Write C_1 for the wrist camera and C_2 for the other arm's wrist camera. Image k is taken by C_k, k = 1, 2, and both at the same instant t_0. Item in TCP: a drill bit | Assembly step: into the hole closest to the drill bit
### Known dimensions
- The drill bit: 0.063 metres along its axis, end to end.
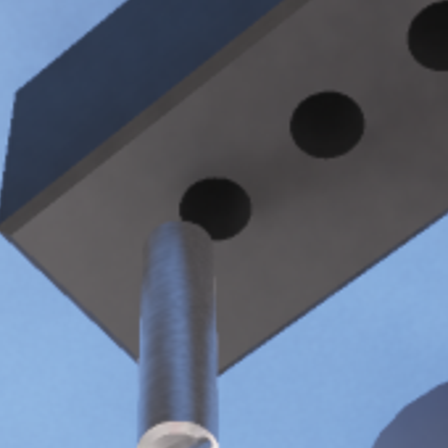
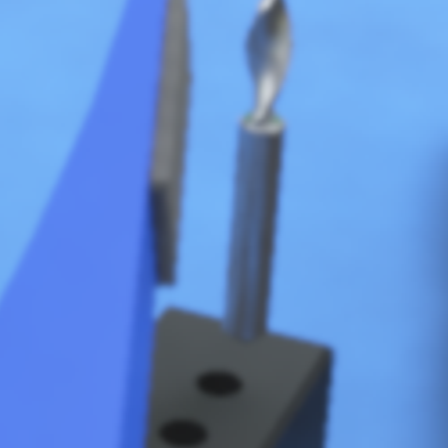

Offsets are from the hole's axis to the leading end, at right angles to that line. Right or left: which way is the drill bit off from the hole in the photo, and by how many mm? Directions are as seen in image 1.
Left, 3.0 mm
